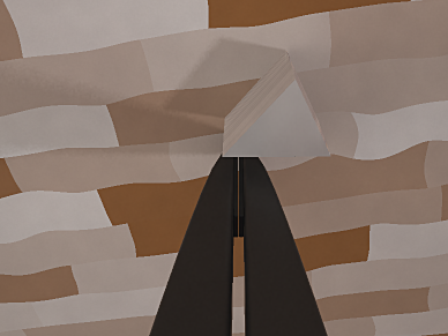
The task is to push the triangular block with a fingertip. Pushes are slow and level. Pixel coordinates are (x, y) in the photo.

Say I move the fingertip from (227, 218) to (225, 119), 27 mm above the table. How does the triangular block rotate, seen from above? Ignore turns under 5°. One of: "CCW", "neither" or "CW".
CW
